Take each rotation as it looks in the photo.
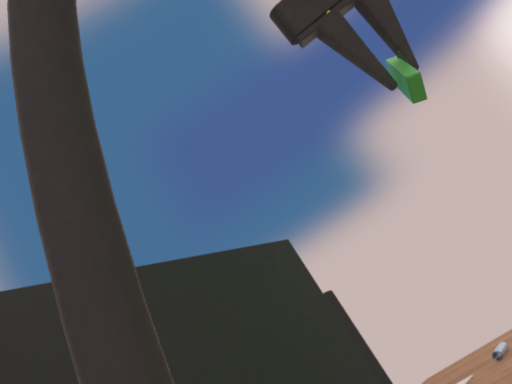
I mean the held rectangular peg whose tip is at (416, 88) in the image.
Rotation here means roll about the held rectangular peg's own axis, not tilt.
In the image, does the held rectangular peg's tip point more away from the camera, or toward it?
toward

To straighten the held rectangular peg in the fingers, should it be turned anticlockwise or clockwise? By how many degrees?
anticlockwise, 18°
